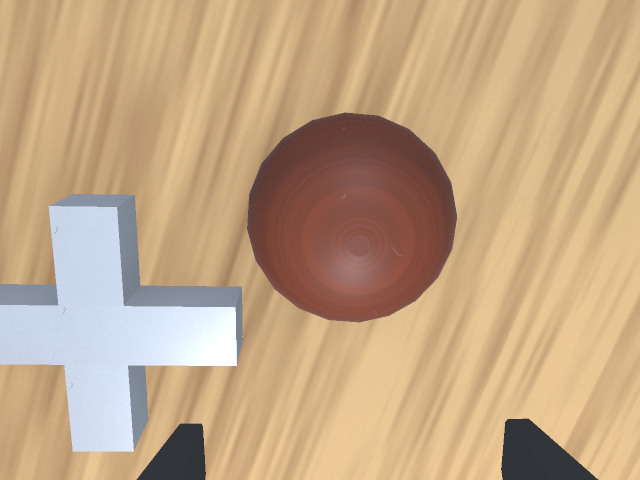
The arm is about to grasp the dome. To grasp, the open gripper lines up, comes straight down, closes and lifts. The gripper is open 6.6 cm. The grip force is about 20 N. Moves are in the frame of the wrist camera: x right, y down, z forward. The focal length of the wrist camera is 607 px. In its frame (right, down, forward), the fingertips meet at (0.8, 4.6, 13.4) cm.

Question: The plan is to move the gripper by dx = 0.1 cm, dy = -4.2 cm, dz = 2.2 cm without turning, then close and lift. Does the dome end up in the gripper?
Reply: No

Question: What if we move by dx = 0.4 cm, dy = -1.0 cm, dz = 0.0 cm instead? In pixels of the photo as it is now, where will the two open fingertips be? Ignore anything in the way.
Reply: (224, 402) and (522, 398)

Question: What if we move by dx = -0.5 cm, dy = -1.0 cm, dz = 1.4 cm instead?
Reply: (195, 390) and (466, 386)
